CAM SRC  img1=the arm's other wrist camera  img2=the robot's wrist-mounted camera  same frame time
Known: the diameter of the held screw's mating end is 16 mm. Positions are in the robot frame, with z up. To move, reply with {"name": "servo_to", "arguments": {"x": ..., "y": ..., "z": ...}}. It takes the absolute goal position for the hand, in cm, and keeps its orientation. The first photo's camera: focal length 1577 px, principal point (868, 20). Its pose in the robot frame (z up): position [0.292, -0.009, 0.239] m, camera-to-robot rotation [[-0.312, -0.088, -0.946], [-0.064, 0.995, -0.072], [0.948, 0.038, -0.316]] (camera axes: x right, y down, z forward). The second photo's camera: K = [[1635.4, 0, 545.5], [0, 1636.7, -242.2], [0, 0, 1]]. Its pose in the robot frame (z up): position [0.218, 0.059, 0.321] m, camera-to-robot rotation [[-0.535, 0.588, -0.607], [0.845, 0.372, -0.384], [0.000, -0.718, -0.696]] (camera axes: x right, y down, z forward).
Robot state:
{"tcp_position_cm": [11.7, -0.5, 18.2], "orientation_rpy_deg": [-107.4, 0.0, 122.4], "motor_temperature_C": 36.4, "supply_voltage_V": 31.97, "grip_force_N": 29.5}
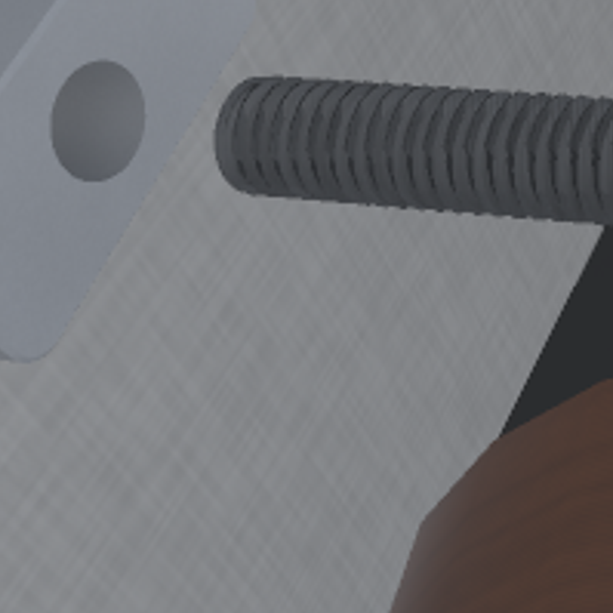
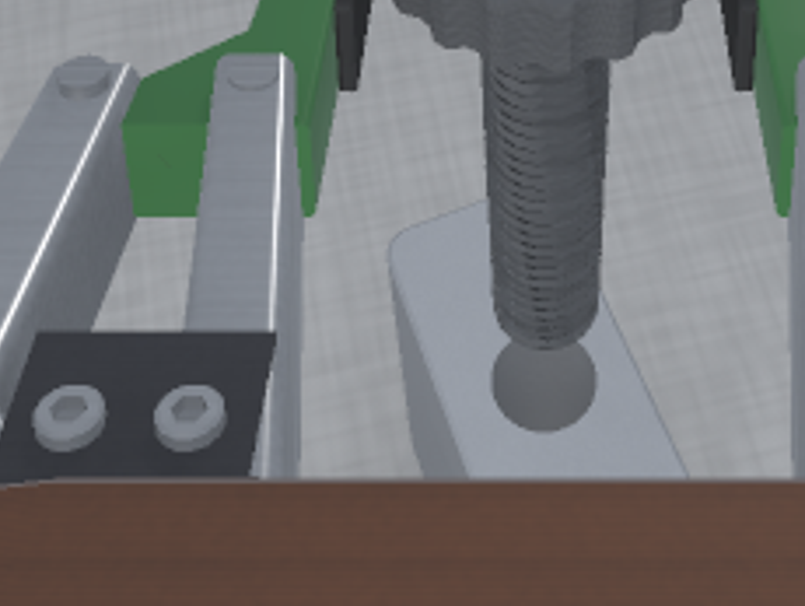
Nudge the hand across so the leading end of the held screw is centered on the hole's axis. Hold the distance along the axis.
{"name": "servo_to", "arguments": {"x": 11.7, "y": -0.5, "z": 18.2}}
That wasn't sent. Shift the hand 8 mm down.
{"name": "servo_to", "arguments": {"x": 11.7, "y": -0.5, "z": 17.4}}
